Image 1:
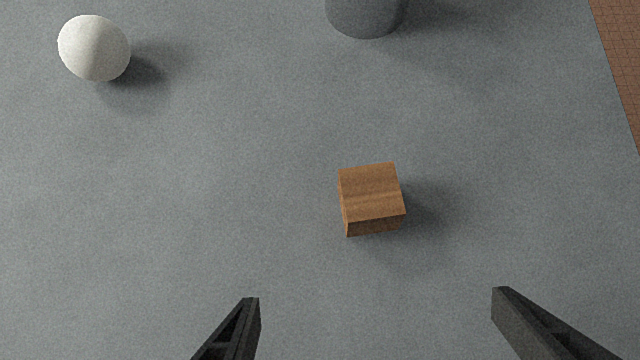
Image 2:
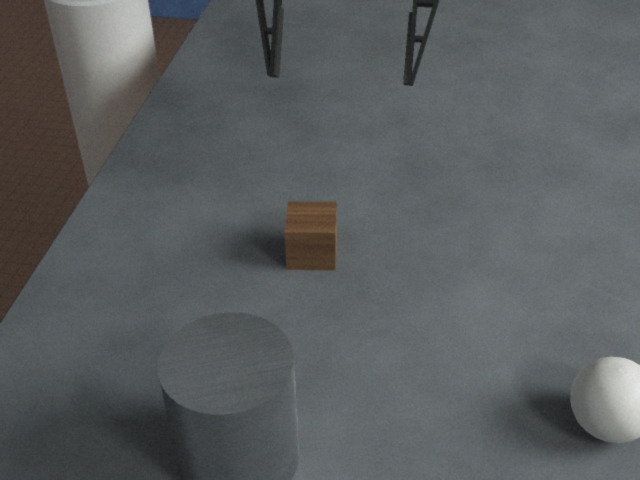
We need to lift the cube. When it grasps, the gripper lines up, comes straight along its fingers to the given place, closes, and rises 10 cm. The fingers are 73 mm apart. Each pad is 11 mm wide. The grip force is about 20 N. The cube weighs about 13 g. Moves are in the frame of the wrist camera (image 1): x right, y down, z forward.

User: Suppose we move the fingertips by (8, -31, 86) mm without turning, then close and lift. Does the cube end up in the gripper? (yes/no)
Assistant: yes

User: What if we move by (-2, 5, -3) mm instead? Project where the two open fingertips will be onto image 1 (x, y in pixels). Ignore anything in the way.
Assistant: (252, 332) and (488, 322)

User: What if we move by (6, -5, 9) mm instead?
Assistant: (282, 288) and (498, 279)
